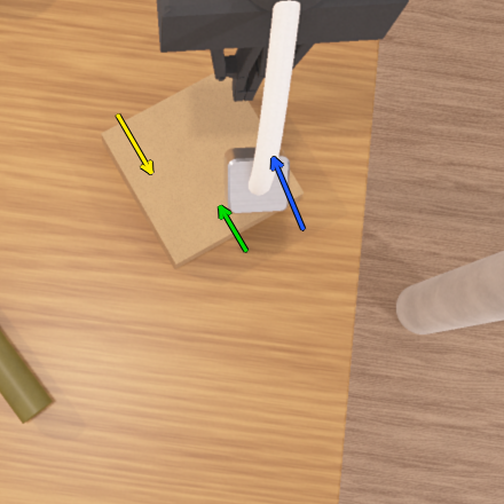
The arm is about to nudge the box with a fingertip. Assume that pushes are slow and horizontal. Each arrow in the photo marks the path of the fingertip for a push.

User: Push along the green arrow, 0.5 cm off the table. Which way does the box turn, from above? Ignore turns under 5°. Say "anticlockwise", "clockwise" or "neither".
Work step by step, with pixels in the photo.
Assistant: The push goes from (245, 250) to (220, 207).
In the photo, it goes mostly up.
The center of mass is at (200, 167). Projected to the push's height, it's at (199, 171).
The push's line passes through the center of mass.
Pushing up, through the center of mass, slides it with almost no turn.
Answer: neither
